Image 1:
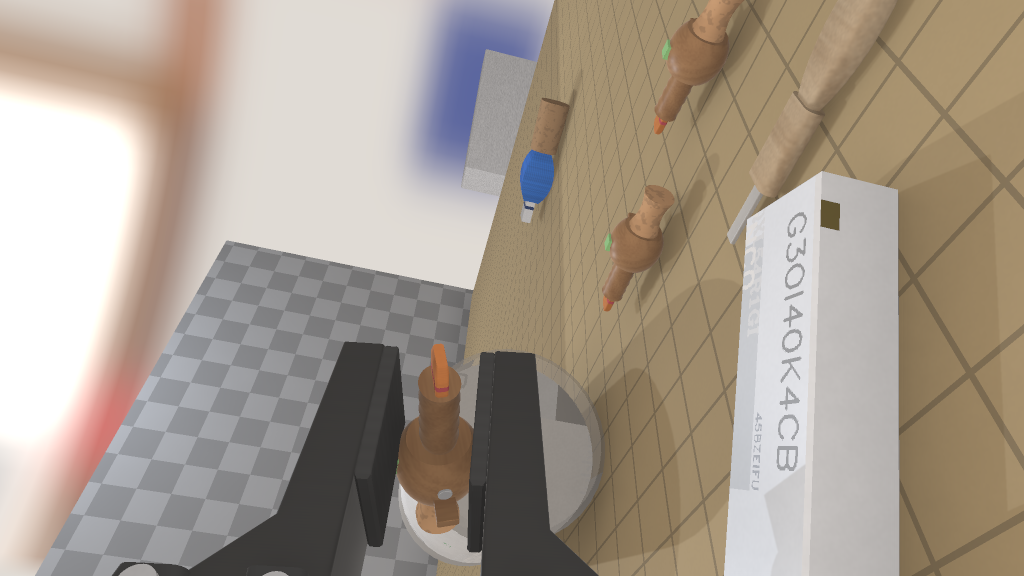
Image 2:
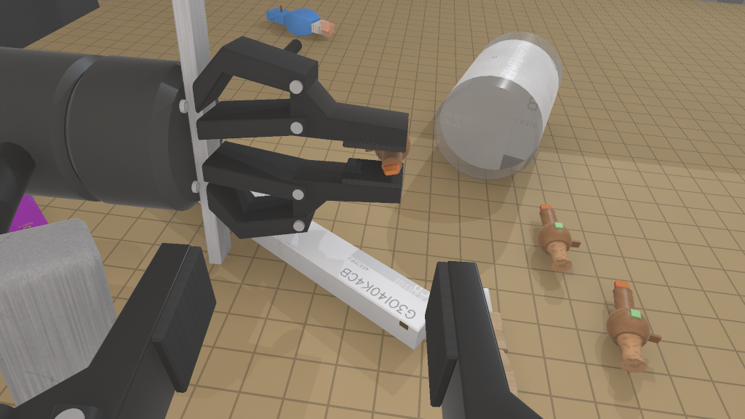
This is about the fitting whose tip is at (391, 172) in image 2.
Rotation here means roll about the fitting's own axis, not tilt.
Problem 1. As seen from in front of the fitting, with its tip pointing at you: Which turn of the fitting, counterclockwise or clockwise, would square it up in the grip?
Clockwise
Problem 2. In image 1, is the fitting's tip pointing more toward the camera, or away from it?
Toward
